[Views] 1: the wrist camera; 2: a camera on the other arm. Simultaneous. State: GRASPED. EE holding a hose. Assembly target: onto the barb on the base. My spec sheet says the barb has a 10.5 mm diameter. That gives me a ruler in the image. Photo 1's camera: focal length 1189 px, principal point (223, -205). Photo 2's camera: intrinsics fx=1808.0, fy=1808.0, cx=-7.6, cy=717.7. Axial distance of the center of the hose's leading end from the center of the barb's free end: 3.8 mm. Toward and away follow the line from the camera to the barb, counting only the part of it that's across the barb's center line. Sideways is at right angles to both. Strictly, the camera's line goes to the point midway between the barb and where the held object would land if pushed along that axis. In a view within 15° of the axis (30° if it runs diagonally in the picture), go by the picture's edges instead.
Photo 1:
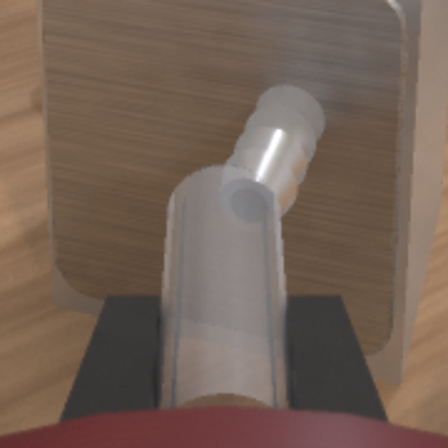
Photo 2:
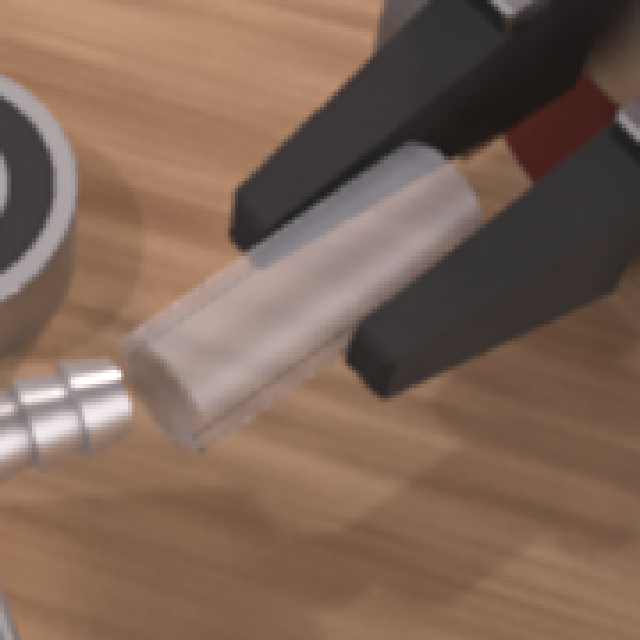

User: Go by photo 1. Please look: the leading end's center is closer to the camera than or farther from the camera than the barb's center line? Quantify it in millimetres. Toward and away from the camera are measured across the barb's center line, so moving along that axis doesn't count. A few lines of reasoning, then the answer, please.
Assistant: Photo 1: leading end at (223, 212), barb at (249, 205)
Photo 2: leading end at (161, 397), barb at (118, 395)
Let g be the gap along the axis, d the offset away from photo 1's camera, and s the offset to the right in photo 1
s ≈ -2.5 mm
In photo 1 it looks 2.1 mm out along the axis: 0.64 g + 0.77 d + 0.01 s = 2.1
In photo 2 it looks 4.1 mm out along the axis: 0.98 g - 0.14 d - 0.16 s = 4.1
Solving: g = 3.7 mm, d = -0.3 mm
Answer: 0.3 mm closer

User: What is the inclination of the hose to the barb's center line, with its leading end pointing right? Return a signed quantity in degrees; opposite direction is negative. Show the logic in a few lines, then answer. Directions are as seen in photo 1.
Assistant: Leading end at (223, 212)
30 mm back along its center line: (223, 393)
If it were straight, that would be at (138, 386)
The difference has a component of 80.2 px right
At about 9.78 px/mm, that's 80.2 / 9.78 = 8.2 mm
Its tail end leans asin(8.2 / 30) = 16° that way, so its leading end points left
Answer: -16

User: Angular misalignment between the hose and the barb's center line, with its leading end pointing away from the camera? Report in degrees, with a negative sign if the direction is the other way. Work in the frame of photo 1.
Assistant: 7
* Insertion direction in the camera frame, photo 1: [0.30, -0.29, 0.91]
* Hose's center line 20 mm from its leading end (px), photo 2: (311, 293)
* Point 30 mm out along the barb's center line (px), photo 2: (385, 309)
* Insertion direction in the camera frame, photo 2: [-0.94, 0.32, -0.09]
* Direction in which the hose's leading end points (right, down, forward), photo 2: [-0.80, 0.58, -0.17]
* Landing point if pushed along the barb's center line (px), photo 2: (126, 408)
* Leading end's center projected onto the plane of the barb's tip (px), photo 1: (232, 194)
